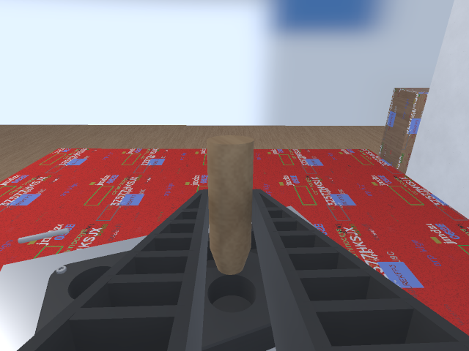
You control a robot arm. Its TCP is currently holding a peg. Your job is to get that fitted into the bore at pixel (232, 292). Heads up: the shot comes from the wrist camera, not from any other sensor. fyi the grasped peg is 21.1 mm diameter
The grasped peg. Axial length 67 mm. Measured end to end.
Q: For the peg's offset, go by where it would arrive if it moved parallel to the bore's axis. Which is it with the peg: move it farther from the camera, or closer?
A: Move it closer to the camera, 15.7 mm.
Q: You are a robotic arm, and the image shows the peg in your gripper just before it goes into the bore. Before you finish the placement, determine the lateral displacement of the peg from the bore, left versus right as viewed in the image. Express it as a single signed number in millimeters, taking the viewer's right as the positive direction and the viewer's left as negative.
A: -0.9 mm
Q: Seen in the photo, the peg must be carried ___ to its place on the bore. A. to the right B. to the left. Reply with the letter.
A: A
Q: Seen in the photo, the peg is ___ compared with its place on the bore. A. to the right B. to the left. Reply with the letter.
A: B
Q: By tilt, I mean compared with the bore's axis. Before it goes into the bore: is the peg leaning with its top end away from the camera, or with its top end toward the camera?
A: away
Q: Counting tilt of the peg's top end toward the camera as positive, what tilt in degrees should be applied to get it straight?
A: 5°
